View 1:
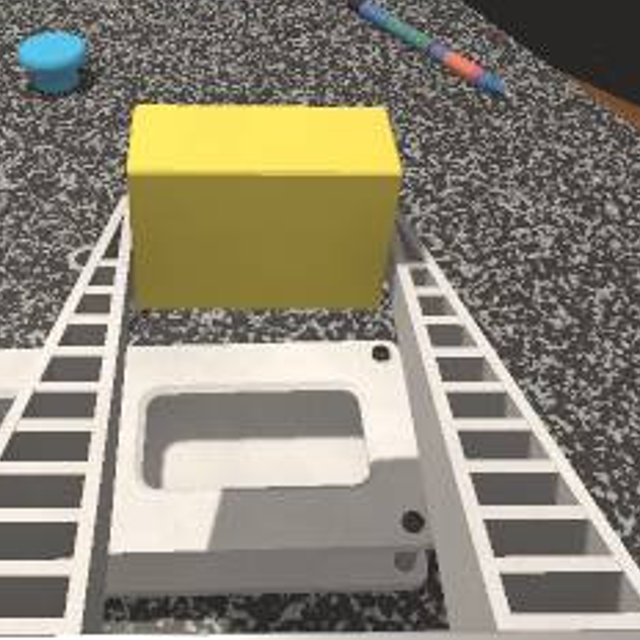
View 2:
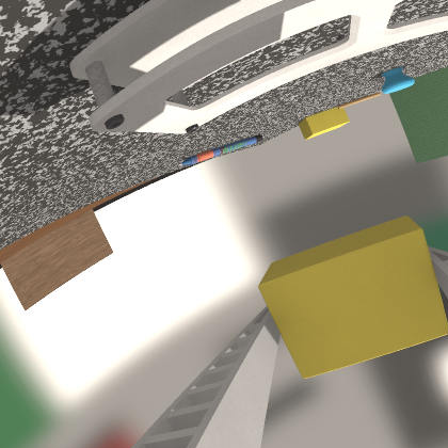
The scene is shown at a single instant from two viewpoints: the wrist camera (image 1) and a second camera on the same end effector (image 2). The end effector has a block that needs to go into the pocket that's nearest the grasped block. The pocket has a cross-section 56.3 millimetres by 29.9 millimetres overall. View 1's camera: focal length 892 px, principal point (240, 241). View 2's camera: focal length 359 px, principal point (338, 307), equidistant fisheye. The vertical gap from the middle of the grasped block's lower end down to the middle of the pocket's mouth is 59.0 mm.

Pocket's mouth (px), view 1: (254, 433)
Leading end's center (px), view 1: (256, 273)
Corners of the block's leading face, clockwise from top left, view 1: (144, 239), (363, 241), (376, 309), (138, 308)
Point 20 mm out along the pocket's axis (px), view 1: (254, 382)
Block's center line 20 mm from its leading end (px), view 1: (260, 197)
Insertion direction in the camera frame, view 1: [0.01, 0.76, 0.65]
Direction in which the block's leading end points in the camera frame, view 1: [-0.03, 0.76, 0.65]
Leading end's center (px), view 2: (337, 246)
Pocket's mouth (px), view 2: (262, 68)
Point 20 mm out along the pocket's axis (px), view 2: (288, 125)
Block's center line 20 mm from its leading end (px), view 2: (359, 304)
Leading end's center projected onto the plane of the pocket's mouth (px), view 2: (258, 65)
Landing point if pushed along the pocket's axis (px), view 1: (256, 445)
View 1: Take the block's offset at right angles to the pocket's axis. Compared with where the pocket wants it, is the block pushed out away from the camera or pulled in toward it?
Pulled in
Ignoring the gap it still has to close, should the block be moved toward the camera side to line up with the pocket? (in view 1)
No
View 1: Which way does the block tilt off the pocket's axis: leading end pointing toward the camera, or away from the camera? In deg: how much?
0.0 degrees
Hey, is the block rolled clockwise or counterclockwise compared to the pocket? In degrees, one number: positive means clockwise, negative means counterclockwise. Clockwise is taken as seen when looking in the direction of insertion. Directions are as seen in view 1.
0.0
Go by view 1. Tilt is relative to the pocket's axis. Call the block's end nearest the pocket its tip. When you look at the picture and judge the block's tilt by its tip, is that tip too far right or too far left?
The tip is too far left.
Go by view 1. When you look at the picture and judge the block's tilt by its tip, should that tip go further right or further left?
The tip should go further right.
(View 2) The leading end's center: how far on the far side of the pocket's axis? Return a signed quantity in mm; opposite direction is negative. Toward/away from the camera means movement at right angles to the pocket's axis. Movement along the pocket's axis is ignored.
-3.7
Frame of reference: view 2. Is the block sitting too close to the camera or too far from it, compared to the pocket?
Too close
